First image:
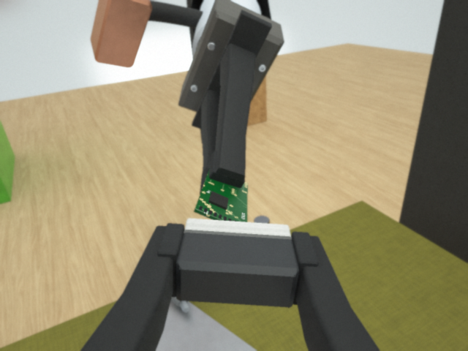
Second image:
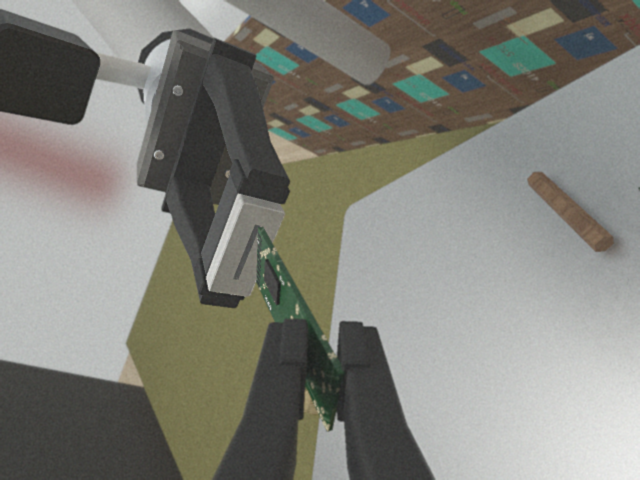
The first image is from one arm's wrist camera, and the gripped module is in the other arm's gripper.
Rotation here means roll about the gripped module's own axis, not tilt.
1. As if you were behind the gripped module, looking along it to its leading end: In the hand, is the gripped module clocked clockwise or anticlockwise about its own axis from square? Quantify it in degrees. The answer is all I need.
3.2° clockwise
